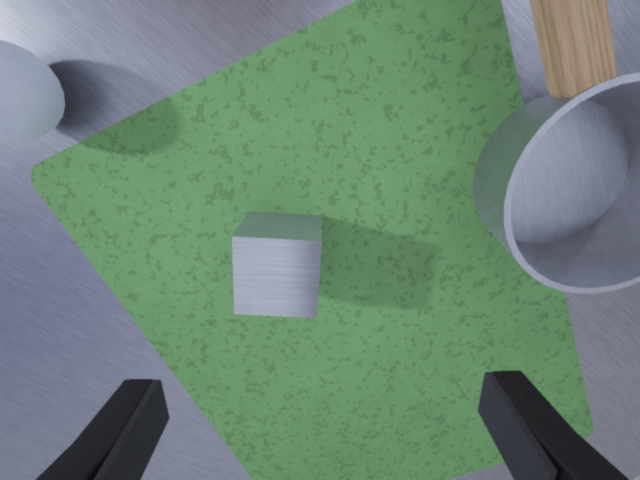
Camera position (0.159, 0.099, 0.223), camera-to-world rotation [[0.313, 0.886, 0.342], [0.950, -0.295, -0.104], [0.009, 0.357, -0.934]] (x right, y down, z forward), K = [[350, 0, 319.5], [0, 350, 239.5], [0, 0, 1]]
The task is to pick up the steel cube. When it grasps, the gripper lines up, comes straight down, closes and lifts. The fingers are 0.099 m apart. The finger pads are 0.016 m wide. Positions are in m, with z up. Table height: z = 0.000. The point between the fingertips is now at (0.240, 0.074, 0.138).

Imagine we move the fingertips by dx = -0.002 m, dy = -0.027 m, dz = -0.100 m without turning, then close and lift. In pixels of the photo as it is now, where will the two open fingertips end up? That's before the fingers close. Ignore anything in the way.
(191, 275) and (360, 271)

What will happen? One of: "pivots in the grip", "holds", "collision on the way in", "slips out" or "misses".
holds

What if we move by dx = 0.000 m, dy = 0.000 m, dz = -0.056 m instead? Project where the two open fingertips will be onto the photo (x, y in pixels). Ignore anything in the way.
(214, 304) and (427, 299)

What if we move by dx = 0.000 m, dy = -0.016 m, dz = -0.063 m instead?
(187, 305) and (390, 301)

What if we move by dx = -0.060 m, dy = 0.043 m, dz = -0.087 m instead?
(263, 140) and (471, 135)

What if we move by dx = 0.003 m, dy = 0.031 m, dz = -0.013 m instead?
(268, 352) and (555, 346)

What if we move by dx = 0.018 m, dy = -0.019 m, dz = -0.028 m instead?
(173, 388) and (412, 382)

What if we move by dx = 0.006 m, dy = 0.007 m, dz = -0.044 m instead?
(228, 326) and (454, 321)

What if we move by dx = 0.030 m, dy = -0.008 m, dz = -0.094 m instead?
(240, 316) and (406, 312)
